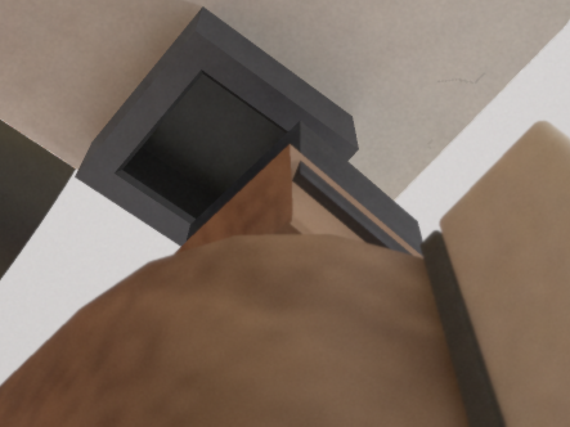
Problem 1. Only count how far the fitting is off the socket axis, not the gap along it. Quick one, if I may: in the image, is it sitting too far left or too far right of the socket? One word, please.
right

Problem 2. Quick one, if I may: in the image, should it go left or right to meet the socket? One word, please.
left

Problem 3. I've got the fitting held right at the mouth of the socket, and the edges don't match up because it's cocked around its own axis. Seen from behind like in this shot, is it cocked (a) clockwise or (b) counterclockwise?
a

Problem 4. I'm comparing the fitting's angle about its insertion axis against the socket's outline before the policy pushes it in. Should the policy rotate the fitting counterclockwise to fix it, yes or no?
Yes.

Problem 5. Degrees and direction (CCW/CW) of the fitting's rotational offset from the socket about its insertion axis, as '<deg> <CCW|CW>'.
4 CW

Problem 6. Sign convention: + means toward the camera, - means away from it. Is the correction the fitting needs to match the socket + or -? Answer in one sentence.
The correction is -.

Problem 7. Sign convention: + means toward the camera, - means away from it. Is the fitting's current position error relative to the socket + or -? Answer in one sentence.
The error is +.
